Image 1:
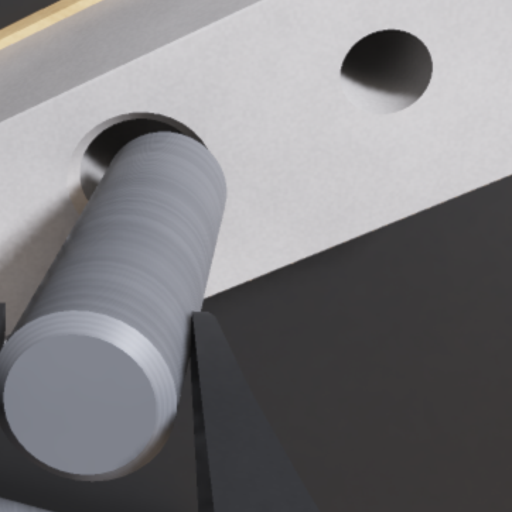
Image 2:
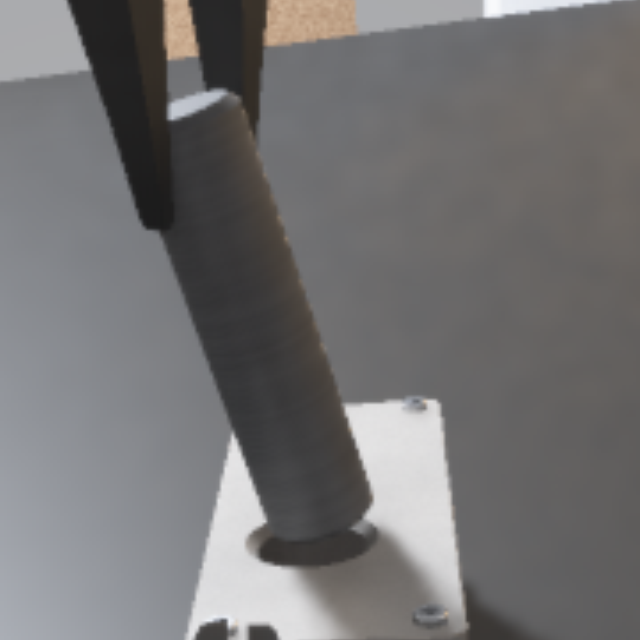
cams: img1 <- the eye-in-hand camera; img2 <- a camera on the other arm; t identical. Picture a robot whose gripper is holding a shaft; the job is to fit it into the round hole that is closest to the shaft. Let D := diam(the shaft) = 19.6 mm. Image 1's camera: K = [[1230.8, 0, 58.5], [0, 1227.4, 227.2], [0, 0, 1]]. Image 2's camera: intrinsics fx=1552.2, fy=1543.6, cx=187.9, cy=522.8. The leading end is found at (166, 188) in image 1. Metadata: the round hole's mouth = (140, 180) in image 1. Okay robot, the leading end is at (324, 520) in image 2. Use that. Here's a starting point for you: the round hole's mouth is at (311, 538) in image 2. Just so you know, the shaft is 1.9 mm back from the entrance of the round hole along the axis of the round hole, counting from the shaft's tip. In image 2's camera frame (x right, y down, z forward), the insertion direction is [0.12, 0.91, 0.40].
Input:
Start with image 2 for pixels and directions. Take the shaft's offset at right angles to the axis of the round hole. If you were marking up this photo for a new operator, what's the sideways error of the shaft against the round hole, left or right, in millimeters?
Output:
Right, 2.5 mm
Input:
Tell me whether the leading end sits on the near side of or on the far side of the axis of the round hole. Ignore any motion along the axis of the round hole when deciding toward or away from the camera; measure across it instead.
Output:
Far side
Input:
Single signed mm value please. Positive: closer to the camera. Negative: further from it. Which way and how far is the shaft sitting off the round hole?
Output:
-3.3
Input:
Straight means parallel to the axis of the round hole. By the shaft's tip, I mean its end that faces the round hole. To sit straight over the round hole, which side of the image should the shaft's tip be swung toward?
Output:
Left
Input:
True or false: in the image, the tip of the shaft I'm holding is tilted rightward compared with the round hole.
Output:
True
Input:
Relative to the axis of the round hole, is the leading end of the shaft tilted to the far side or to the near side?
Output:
Far side
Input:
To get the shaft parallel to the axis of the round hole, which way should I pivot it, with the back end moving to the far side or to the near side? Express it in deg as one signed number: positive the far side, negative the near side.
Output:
+2
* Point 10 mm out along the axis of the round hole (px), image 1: (141, 208)
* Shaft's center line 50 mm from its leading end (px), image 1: (119, 305)
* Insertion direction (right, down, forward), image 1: [0.05, -0.48, 0.87]
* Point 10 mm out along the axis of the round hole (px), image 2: (306, 487)
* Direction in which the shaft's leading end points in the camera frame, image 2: [0.33, 0.85, 0.40]
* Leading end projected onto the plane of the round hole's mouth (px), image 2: (324, 530)
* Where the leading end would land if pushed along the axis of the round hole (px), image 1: (166, 182)
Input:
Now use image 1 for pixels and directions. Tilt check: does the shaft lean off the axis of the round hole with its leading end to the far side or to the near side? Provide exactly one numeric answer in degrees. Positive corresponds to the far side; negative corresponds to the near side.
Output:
+10
